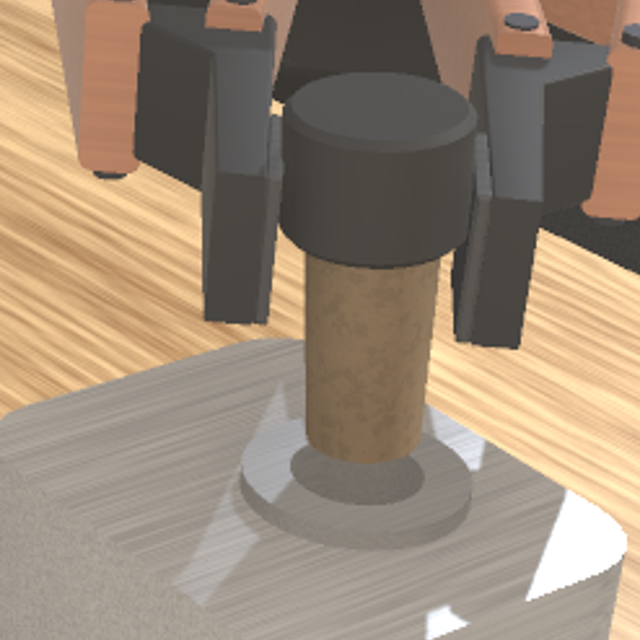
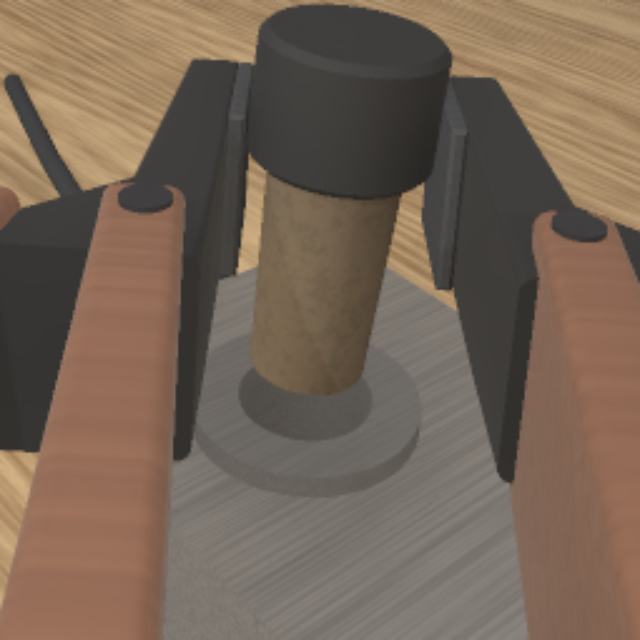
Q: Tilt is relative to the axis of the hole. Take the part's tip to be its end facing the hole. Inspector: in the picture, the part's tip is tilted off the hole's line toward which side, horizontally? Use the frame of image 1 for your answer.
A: Right

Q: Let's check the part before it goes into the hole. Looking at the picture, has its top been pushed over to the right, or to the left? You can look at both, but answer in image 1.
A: Left
